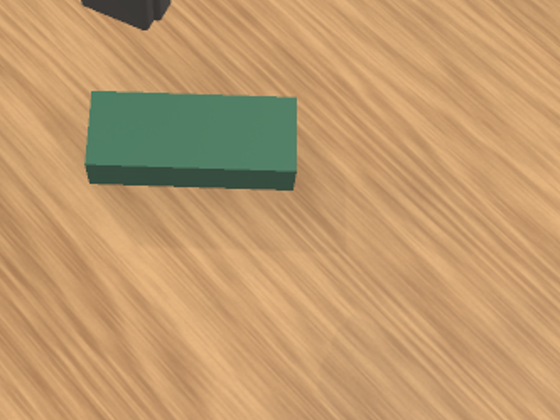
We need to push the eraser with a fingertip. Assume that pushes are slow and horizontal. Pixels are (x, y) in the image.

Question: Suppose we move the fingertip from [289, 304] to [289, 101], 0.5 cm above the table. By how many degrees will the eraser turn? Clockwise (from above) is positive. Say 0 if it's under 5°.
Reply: -50
